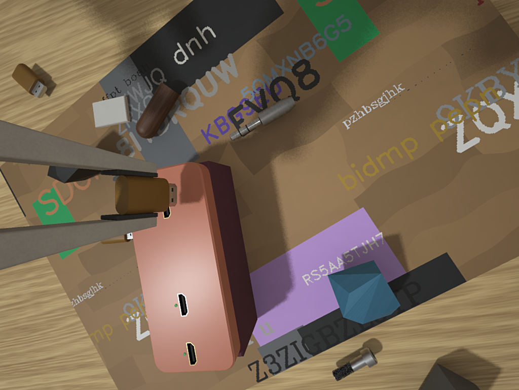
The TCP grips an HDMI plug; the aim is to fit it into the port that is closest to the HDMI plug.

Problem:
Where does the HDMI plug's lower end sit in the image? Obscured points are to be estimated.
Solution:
(174, 195)
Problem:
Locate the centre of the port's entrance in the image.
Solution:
(165, 206)
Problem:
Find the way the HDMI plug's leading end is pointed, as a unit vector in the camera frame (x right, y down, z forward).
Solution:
[0.42, 0.00, 0.91]
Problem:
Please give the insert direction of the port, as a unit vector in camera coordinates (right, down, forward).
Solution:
[0.19, -0.03, 0.98]
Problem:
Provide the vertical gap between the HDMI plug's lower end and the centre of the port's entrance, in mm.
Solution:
6.7 mm
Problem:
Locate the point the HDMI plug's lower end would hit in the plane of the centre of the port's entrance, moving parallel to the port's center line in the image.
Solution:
(180, 194)
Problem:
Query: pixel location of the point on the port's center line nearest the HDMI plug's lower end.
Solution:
(159, 207)
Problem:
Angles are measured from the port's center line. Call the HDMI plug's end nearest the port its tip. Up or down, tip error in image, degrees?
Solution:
Down 3°
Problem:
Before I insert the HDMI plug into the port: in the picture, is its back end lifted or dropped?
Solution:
Lifted
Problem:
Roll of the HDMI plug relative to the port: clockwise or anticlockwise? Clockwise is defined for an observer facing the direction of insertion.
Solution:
Clockwise
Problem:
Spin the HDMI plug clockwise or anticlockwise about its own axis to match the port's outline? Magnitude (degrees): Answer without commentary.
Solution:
Anticlockwise, 10°
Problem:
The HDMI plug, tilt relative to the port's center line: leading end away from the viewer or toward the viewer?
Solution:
Toward
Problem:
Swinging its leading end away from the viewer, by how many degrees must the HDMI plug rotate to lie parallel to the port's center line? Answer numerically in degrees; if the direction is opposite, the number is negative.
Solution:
14
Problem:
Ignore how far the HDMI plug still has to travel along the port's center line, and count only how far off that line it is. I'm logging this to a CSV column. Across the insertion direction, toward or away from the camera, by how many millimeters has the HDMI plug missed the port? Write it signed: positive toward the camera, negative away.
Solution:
11.0
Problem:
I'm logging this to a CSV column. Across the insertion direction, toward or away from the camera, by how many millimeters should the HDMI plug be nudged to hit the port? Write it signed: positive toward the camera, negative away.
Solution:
-11.0
